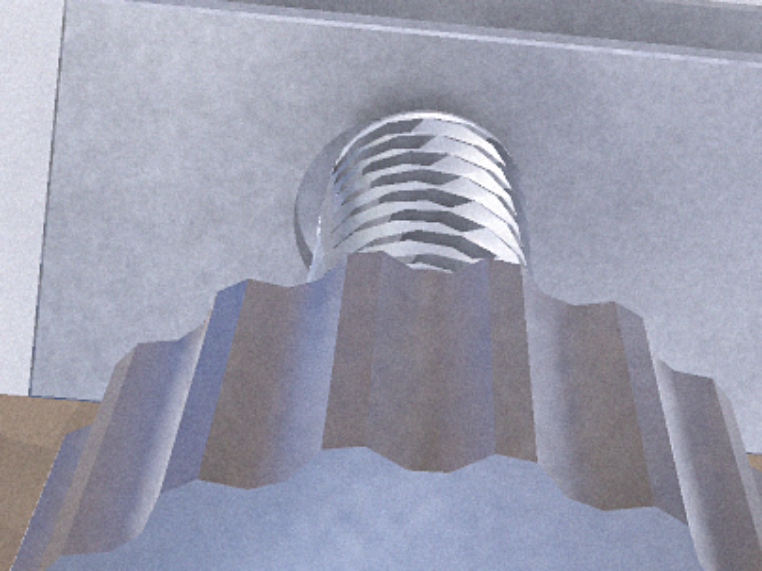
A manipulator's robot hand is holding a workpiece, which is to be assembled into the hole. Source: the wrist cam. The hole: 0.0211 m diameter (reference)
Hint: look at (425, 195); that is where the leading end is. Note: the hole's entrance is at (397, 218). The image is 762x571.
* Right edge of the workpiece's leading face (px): (516, 191)
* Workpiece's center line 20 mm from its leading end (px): (420, 323)
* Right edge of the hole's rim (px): (501, 211)
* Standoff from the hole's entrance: 3.6 mm
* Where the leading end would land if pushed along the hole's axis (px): (424, 183)
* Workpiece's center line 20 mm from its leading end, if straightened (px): (432, 276)

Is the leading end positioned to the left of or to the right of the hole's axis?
Right

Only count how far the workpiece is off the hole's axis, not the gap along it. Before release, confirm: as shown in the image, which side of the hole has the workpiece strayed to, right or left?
Right

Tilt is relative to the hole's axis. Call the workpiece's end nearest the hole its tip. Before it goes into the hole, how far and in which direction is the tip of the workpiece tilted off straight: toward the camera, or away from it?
12.2° toward the camera

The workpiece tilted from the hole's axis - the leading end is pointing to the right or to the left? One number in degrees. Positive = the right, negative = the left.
+3.6

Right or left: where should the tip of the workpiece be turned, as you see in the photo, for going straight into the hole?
left

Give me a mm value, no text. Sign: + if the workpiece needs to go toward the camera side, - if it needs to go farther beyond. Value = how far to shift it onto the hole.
-3.5
